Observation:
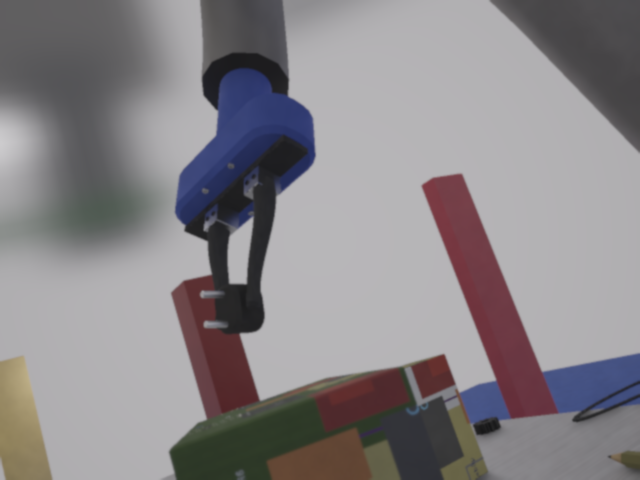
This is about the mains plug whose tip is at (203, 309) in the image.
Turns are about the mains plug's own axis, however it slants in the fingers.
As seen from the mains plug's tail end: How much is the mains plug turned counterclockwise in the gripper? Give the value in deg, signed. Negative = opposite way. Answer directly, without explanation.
13
